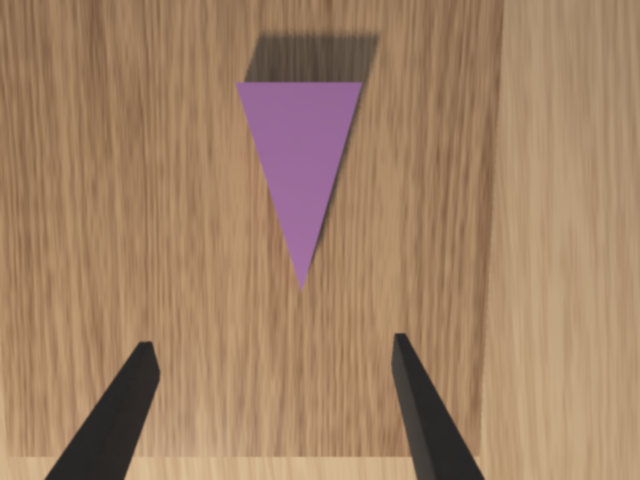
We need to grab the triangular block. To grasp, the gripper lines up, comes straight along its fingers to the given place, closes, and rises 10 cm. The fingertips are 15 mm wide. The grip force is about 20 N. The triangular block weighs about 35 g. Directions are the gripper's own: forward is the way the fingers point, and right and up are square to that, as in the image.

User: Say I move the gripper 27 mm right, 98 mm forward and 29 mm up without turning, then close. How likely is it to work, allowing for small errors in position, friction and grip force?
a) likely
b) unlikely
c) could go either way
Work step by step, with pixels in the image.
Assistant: Open fingertips: (268, 142) and (417, 139)
Their height above the table: 15 mm
Way in: a finger hits the triangular block at (265, 158).
Answer: b

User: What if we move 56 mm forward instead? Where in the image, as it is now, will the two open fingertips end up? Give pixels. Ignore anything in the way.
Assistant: (197, 251) and (366, 246)

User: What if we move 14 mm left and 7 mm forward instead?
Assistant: (114, 342) and (341, 334)

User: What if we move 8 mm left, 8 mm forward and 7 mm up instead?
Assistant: (132, 320) and (363, 313)
